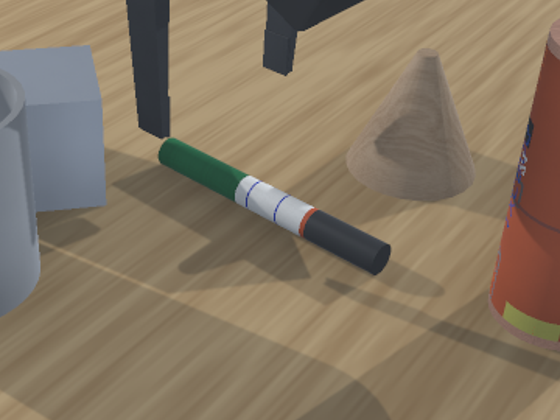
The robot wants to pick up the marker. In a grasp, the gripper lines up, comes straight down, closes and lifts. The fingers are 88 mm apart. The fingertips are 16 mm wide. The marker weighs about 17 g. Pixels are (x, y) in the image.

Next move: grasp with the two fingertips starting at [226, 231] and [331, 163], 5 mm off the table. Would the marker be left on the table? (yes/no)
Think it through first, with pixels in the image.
Way in: clear.
The fingers overlap it by 11 mm from their tips.
Width at the pads: 15 mm
Once gripped, the pads press on it head-on.
Weight: about 17 g
Center of mass: [266, 201], 1 mm horizontally from the middle of where it's gripped
The pads can hold that.
Answer: no
